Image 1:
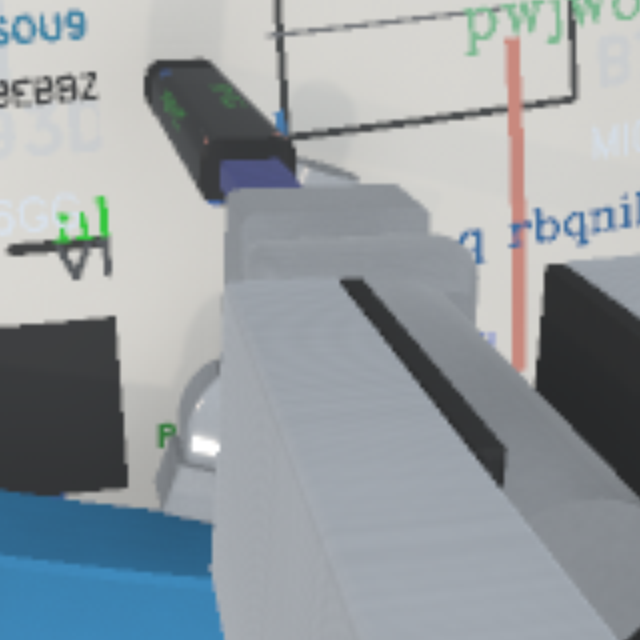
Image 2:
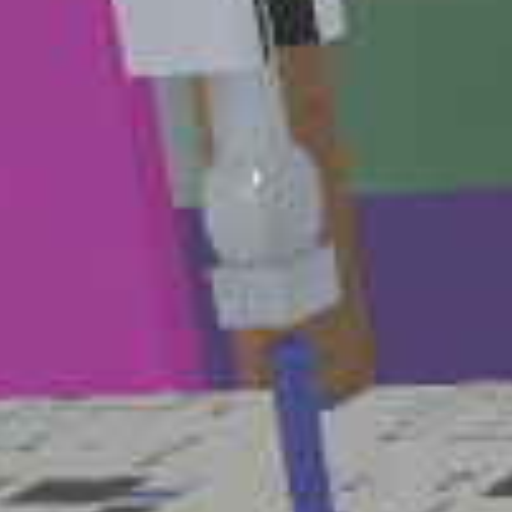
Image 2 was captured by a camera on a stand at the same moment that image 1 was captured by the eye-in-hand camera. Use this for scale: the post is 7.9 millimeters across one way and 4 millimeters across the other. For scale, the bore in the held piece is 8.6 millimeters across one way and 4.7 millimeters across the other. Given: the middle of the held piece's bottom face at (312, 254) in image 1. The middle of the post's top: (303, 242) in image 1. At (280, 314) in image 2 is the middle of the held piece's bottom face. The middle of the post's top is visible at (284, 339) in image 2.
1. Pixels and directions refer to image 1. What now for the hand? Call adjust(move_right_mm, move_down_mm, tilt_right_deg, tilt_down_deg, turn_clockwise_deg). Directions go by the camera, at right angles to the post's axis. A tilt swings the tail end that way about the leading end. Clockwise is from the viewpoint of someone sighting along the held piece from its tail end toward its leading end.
adjust(0.0, 0.0, 0, 0, 0)

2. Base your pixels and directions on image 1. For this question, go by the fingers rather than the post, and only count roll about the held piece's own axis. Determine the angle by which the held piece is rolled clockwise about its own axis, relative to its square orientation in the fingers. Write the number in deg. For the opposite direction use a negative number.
0
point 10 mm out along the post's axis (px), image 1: (323, 269)
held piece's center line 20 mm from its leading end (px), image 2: (262, 202)
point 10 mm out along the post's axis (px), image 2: (275, 284)
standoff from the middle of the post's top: 4.5 mm
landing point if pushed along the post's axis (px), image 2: (284, 339)
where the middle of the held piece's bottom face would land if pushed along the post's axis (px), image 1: (303, 242)
